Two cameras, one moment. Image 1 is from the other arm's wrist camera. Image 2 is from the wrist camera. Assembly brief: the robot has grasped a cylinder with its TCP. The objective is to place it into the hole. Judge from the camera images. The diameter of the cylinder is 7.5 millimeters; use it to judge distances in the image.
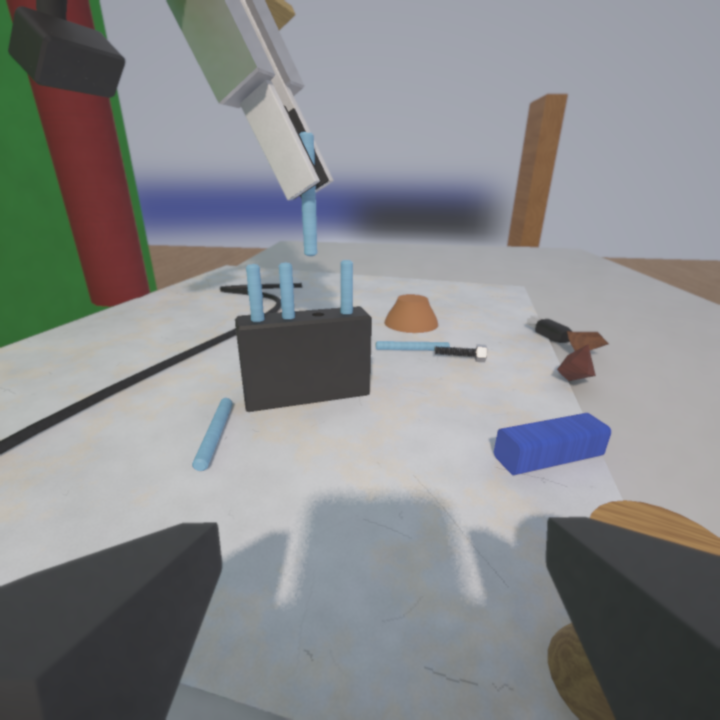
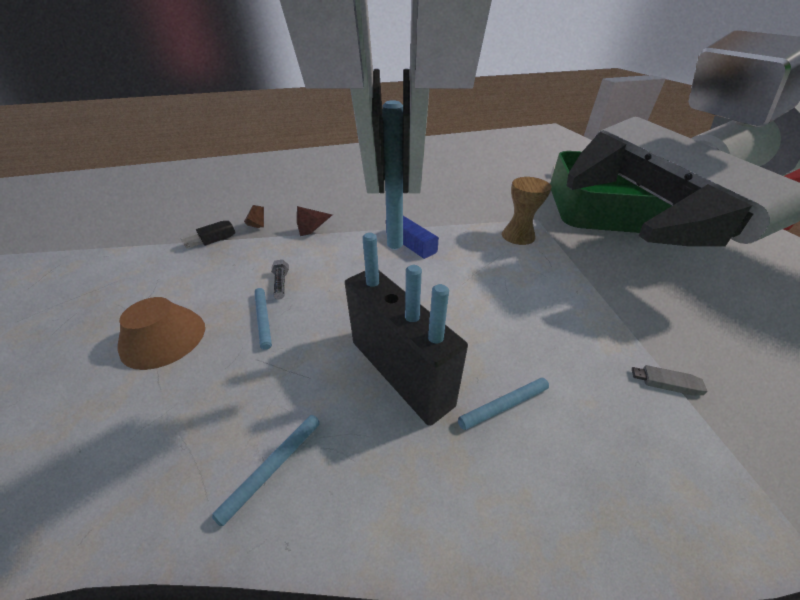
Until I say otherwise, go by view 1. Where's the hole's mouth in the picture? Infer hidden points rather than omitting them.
(318, 314)

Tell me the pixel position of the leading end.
(310, 255)

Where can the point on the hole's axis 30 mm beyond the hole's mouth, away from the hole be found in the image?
(316, 265)

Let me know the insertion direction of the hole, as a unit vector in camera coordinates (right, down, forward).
[-0.01, 0.91, 0.42]

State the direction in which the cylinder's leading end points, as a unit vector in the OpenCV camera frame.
[-0.01, 0.91, 0.42]

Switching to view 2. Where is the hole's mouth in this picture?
(391, 298)

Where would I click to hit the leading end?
(395, 246)

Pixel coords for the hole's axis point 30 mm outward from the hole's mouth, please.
(390, 253)

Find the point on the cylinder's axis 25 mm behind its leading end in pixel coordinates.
(394, 197)

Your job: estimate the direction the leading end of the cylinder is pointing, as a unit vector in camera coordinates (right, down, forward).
[0.00, 0.75, 0.66]

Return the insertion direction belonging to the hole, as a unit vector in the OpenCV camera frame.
[0.00, 0.75, 0.66]

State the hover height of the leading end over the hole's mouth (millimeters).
35.8

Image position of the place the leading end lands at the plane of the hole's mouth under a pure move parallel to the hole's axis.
(395, 301)

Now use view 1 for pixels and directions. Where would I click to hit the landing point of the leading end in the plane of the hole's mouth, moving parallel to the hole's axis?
(313, 315)

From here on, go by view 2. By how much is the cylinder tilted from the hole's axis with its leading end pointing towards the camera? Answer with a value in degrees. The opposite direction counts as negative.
0

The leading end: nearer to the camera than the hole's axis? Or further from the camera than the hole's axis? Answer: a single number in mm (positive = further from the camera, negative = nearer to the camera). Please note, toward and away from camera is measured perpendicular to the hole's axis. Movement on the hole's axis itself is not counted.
-2.4

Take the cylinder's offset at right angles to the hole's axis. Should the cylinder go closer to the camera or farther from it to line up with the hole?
Farther

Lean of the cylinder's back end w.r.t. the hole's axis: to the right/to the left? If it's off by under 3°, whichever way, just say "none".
none

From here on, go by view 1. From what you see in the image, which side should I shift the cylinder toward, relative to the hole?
The right

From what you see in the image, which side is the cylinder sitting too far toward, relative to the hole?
The left

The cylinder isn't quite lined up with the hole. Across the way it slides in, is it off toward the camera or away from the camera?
toward

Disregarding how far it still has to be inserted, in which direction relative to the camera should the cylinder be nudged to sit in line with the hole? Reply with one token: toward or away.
away
